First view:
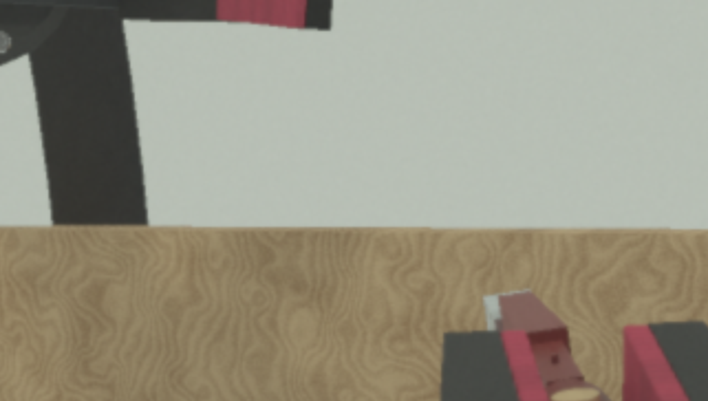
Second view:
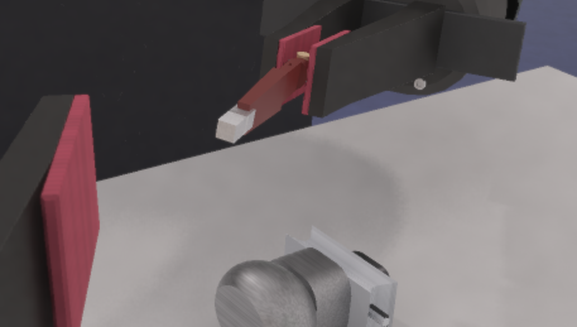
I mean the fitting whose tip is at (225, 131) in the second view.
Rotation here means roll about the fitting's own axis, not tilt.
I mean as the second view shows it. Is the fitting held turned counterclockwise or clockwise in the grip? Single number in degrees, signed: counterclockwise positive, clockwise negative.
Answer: -6
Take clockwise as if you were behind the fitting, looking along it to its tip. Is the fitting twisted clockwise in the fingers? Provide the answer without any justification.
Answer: No
